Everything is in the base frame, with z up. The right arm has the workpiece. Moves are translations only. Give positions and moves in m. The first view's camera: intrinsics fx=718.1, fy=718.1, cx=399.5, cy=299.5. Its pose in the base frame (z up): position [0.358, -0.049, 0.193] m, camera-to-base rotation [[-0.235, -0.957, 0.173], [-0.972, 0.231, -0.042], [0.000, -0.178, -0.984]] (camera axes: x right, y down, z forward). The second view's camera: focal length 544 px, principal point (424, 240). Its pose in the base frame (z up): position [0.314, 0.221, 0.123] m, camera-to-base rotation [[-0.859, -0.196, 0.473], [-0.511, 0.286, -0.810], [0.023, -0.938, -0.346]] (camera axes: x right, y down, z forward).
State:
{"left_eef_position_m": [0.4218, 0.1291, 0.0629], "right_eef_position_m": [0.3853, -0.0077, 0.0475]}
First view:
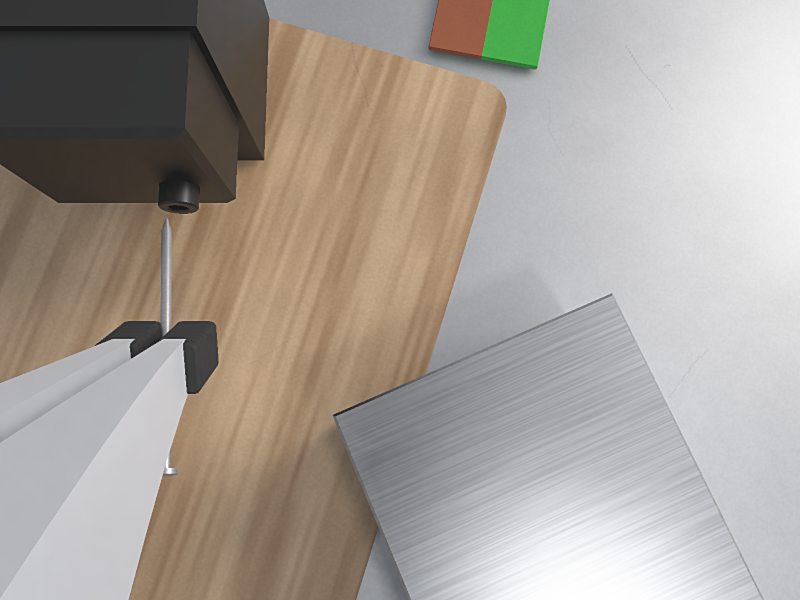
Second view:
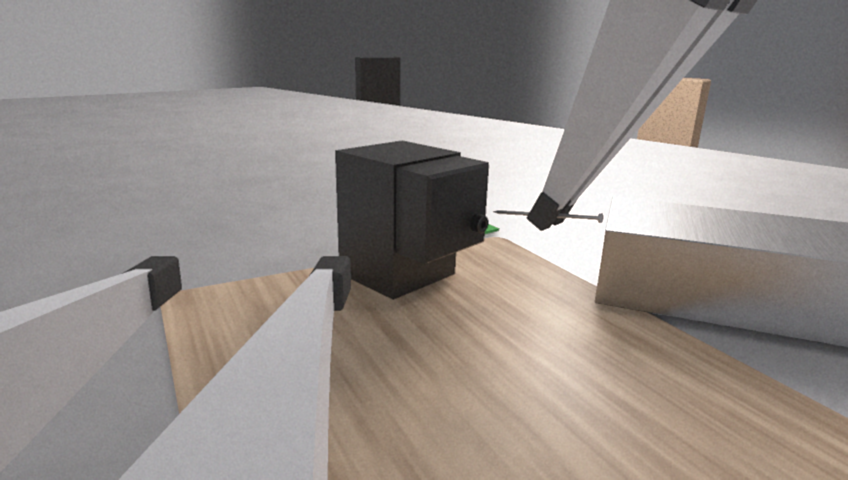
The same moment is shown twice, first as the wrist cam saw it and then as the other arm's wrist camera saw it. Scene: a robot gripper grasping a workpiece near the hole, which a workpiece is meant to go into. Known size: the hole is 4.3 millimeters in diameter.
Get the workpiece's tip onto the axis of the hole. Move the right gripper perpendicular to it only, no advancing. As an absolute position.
[0.3853, -0.0076, 0.0397]
